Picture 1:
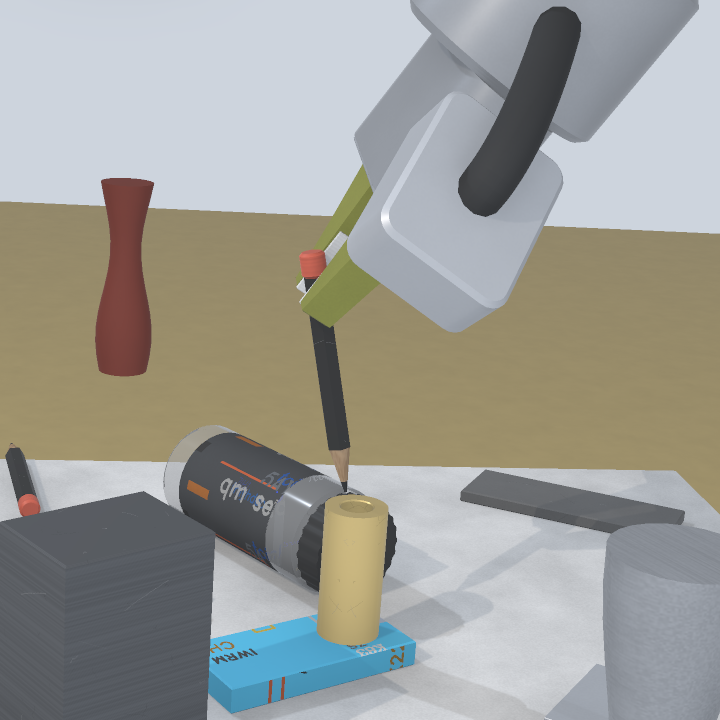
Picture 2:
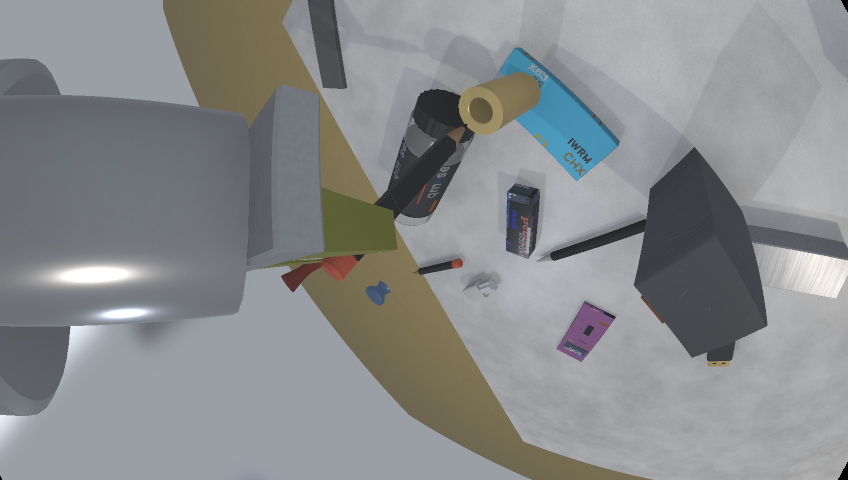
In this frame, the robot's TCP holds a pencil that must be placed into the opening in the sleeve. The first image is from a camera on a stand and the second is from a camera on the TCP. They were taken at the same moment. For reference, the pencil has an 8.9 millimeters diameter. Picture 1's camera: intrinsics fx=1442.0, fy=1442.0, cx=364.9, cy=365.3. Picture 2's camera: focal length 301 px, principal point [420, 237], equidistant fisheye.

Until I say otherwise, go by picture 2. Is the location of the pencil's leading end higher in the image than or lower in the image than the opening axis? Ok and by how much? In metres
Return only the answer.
Lower, 0.0026 m
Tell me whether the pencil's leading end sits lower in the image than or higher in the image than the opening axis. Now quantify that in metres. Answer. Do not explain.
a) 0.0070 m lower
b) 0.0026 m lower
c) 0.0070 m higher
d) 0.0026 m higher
b
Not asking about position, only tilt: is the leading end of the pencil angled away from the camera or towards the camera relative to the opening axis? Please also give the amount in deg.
Towards, 2°
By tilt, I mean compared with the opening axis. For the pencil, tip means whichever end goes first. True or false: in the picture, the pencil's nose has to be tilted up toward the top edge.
False
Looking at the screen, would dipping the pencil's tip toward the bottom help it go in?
Yes
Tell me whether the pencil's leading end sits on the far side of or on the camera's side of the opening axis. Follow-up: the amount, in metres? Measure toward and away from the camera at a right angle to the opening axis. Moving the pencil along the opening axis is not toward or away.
Far side, 0.0086 m
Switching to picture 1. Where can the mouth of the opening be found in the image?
[356, 506]
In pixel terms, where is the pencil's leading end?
[345, 491]
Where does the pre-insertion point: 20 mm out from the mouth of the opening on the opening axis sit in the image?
[360, 452]
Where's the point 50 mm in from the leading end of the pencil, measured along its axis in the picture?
[326, 357]
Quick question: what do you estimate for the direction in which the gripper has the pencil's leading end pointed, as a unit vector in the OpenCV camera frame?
[0.13, 0.95, 0.27]
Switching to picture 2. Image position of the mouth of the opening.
[480, 111]
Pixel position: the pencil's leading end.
[466, 124]
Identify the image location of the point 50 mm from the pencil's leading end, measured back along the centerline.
[401, 193]
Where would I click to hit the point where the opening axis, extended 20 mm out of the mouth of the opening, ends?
[454, 123]
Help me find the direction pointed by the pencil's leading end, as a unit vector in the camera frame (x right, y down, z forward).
[0.55, -0.70, 0.45]
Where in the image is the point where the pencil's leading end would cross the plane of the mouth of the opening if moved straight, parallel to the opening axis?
[469, 123]
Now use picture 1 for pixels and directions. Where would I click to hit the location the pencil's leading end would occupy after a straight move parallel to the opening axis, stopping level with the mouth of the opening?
[345, 497]
